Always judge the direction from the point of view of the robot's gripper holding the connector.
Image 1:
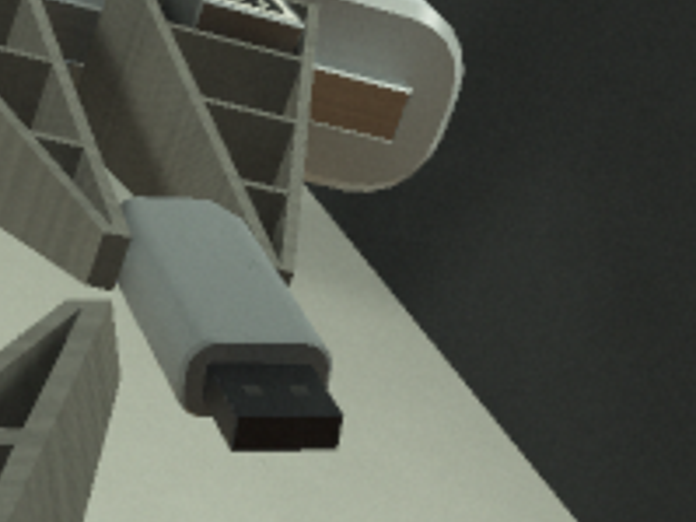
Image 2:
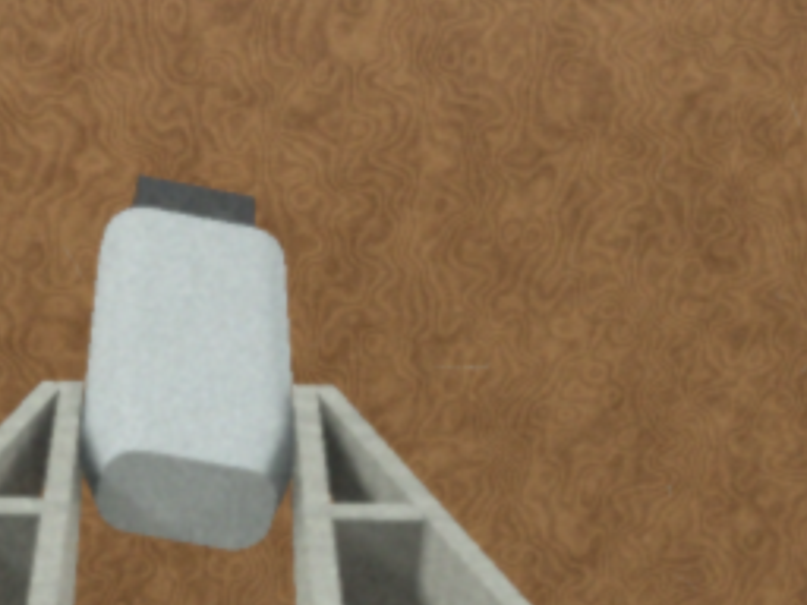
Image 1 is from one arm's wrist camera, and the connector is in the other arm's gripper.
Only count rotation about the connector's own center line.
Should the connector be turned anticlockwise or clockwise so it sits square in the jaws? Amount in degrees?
11° anticlockwise
